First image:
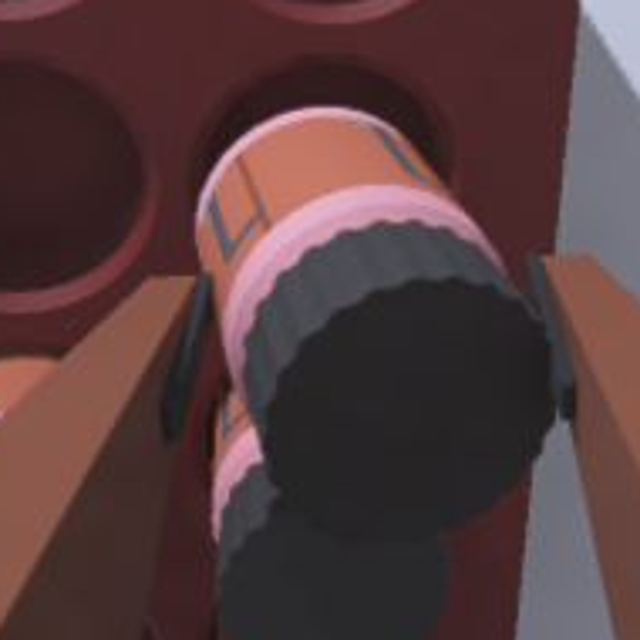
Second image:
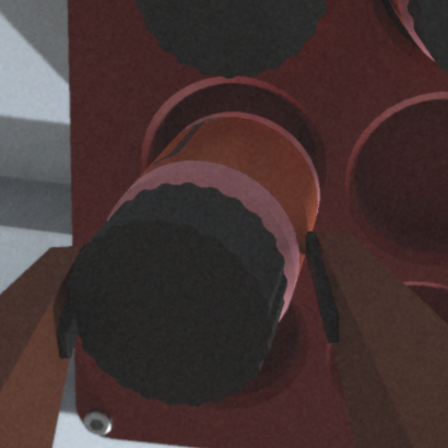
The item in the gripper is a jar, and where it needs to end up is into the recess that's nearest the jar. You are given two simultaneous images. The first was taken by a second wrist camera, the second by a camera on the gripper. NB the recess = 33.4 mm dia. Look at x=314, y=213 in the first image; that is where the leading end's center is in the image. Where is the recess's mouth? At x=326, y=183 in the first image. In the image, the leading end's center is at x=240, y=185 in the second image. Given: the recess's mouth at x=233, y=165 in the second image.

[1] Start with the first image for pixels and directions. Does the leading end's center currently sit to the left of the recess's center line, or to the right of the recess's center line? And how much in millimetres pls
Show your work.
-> Leading end at x=314, y=213, recess at x=326, y=183
Gap along the axis ≈ 9.5 mm
Pushed straight in, it lands at x=309, y=184
Its miss has a component of 16.6 px to the left
Scale that way ≈ 7.37 px/mm
Offset = 16.6 / 7.37 = 2.3 mm
=> left, 2.3 mm
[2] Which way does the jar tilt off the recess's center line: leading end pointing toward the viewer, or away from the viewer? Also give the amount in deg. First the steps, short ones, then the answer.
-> Leading end at x=314, y=213
30 mm back along its center line: x=375, y=334
If it were straight, that would be at x=331, y=338
The difference has a component of 5.0 px away from the viewer
At about 8.4 px/mm, that's 5.0 / 8.4 = 0.6 mm
Its rear end leans asin(0.6 / 30) = 1° that way, so its leading end points toward the viewer
=> toward, 1 degree
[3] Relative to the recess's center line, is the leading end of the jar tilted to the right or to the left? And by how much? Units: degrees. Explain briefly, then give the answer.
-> Leading end at x=314, y=213
30 mm back along its center line: x=375, y=334
If it were straight, that would be at x=331, y=338
The difference has a component of 43.7 px to the right
At about 9.72 px/mm, that's 43.7 / 9.72 = 4.5 mm
Its rear end leans asin(4.5 / 30) = 9° that way, so its leading end points to the left
=> left, 9 degrees
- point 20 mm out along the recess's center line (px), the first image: x=338, y=250
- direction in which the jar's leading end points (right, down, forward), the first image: [-0.29, -0.31, 0.90]
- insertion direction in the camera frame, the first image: [-0.15, -0.32, 0.93]
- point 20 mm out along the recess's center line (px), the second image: x=223, y=208
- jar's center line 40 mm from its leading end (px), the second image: x=176, y=297
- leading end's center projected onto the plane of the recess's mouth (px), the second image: x=244, y=165
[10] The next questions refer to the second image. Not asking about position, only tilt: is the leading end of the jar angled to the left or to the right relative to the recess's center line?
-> right
